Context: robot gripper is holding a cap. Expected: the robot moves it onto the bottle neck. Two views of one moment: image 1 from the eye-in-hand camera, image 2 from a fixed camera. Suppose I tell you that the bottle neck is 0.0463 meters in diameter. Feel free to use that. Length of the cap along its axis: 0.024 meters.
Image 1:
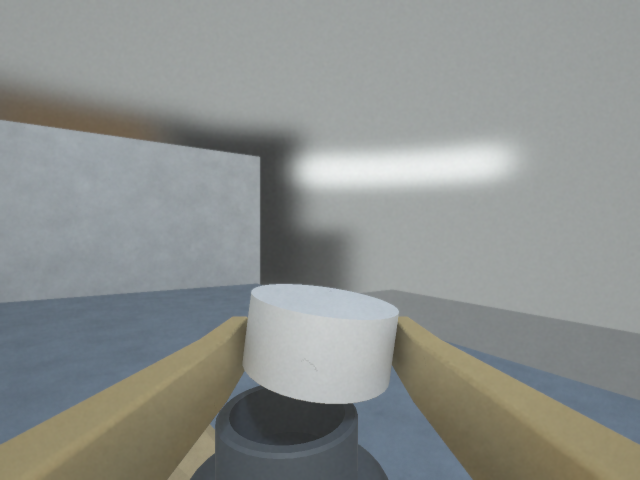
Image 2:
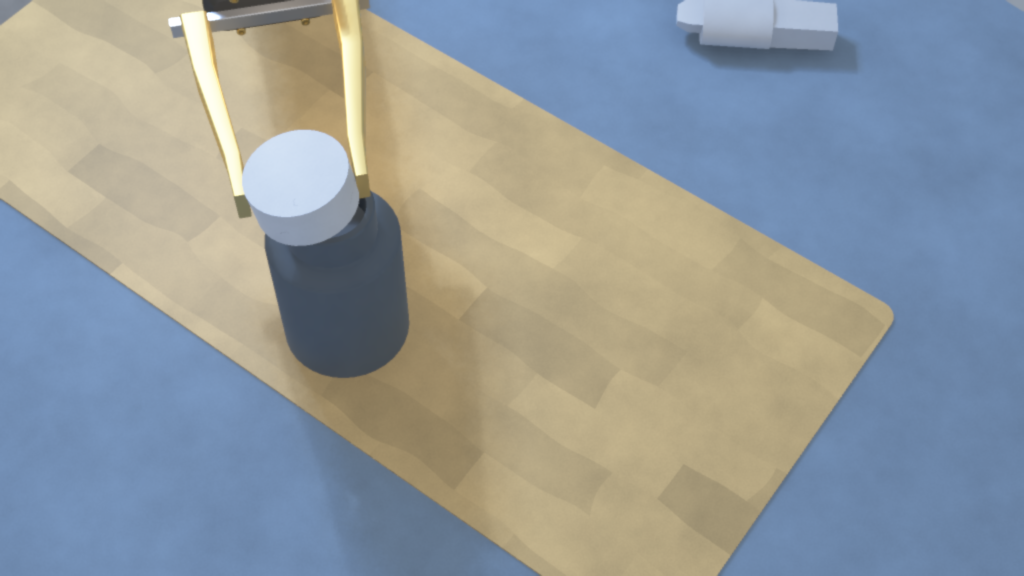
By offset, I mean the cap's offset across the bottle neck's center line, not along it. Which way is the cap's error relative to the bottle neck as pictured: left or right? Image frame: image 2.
Left

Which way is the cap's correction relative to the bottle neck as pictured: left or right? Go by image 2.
Right

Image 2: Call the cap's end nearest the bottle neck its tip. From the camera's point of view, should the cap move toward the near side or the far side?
Toward the far side.

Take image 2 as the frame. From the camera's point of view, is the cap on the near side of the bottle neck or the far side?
The near side.

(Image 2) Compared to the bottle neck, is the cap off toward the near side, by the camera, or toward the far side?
Toward the near side, 5.2 mm.

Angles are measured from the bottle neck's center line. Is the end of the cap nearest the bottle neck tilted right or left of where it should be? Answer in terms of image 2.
right

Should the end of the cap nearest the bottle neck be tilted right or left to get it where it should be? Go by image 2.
left
